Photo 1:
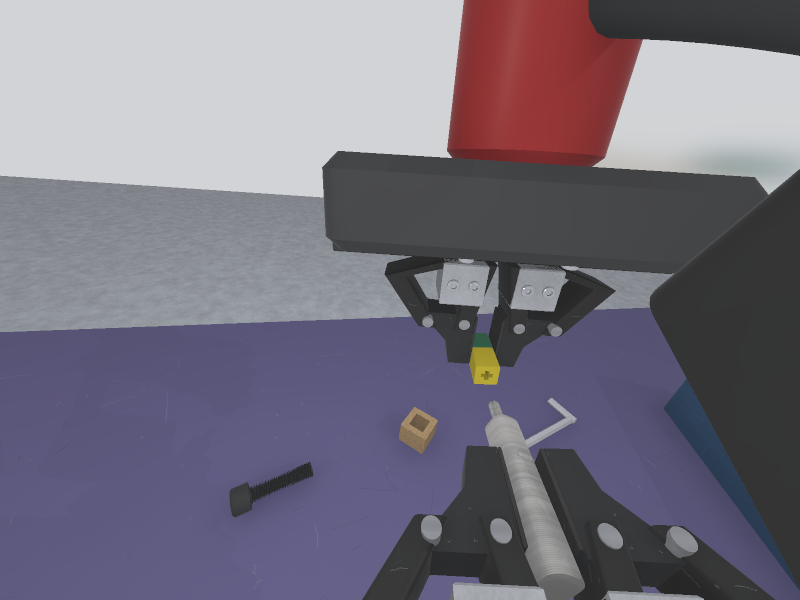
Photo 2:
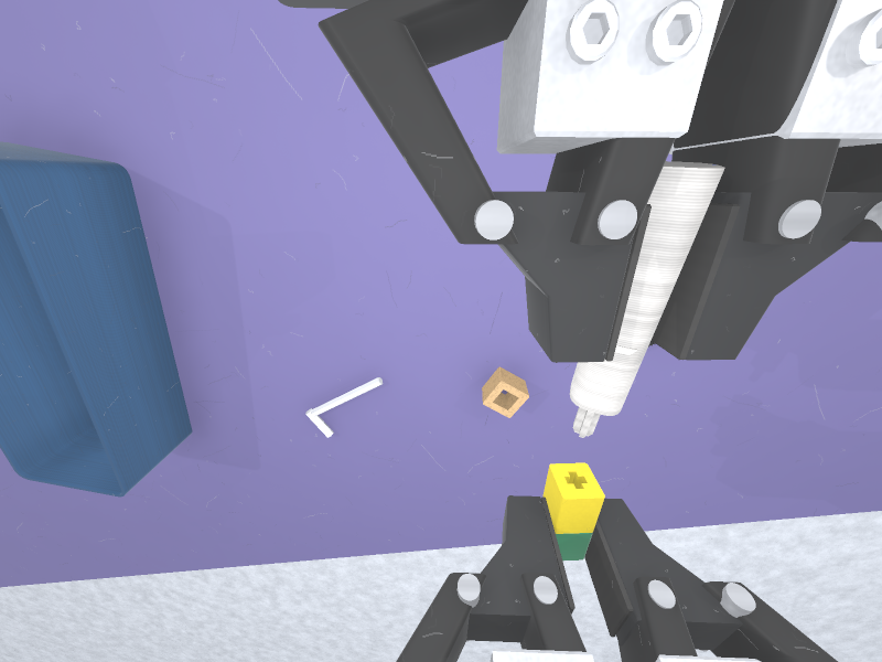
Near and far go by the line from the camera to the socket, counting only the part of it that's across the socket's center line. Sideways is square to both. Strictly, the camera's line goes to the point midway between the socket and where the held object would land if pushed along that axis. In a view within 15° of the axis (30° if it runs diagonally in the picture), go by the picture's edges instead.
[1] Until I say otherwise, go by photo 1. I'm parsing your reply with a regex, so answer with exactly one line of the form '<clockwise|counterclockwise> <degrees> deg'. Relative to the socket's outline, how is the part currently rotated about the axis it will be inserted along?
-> clockwise 26.0 deg

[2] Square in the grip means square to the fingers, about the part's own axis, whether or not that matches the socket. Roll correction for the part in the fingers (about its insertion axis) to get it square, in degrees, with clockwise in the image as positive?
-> -26.0°

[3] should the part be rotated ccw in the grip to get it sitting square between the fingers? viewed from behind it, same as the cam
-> yes

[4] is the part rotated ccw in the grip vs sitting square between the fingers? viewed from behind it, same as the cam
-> no

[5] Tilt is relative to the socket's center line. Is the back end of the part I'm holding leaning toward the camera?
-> Yes.

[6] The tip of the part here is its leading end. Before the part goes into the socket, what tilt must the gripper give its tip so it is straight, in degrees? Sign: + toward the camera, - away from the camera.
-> +5.9°

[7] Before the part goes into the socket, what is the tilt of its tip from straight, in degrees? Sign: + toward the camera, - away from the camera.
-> -5.9°

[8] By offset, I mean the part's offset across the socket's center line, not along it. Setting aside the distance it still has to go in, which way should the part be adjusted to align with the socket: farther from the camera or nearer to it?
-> Nearer

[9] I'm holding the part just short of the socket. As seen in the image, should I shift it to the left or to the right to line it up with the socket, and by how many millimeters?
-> To the right, 0.8 mm

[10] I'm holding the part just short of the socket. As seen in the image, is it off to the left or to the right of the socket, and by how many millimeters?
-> To the left, 0.8 mm

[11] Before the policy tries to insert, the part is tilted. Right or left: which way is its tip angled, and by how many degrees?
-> Left, 1.9 degrees

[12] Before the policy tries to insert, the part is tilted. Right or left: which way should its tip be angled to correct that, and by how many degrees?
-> Right, 1.9 degrees
